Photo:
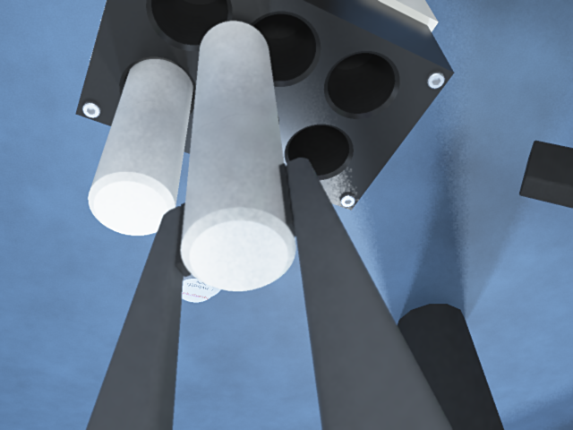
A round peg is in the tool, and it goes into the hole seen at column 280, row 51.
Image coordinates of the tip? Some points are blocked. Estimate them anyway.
(234, 53)
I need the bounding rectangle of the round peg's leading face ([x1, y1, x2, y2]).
[204, 24, 263, 80]
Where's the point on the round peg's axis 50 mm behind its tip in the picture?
(236, 121)
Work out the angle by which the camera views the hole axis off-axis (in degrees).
26.0°
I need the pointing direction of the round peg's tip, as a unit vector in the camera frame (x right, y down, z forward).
[-0.08, -0.64, 0.76]
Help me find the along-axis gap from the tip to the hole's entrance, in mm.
1.7 mm
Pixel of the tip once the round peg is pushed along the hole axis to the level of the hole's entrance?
(234, 51)
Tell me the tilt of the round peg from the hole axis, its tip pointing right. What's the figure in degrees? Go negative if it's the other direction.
-1.9
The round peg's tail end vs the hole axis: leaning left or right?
Right
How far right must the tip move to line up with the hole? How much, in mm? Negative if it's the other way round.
17.6
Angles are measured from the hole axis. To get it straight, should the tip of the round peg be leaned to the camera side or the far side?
Lean it 2.5° to the camera side.
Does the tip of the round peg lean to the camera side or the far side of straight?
It leans to the far side, by 2.5°.
